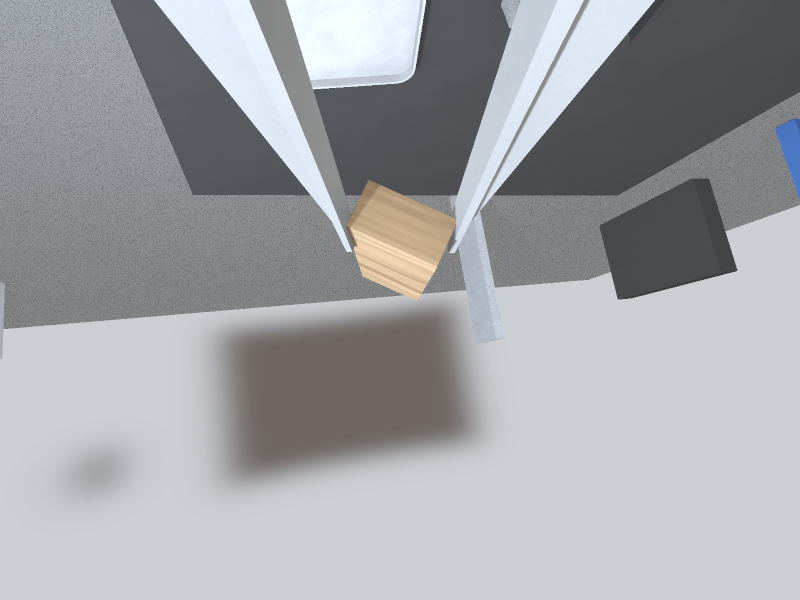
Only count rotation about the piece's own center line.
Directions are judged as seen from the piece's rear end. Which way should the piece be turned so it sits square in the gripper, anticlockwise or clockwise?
anticlockwise
